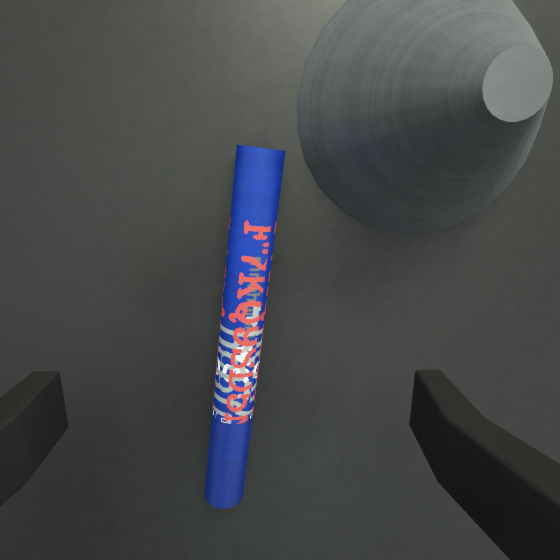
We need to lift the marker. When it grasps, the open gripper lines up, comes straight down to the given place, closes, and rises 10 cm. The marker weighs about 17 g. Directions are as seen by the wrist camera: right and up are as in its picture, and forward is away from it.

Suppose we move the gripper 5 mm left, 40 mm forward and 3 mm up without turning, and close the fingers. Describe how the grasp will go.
It's held firmly, and lifts cleanly.
